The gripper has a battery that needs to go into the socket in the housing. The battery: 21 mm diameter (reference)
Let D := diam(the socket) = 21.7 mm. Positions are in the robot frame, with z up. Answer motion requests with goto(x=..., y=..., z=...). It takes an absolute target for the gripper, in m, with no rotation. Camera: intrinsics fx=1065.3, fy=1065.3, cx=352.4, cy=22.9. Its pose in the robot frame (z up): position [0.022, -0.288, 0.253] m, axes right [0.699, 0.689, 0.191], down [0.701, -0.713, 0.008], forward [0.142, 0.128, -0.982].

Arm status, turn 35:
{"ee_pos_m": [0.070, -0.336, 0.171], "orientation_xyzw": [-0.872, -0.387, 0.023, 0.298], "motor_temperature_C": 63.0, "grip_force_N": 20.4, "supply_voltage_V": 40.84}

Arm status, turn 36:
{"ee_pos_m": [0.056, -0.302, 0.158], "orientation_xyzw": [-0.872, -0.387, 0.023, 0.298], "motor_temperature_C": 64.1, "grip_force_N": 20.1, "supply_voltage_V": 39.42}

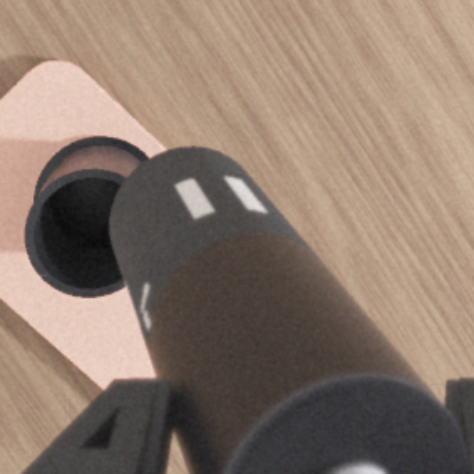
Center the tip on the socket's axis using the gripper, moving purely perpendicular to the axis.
goto(x=0.055, y=-0.323, z=0.158)

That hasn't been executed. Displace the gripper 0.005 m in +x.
goto(x=0.061, y=-0.302, z=0.158)

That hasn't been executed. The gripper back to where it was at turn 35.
goto(x=0.070, y=-0.336, z=0.171)
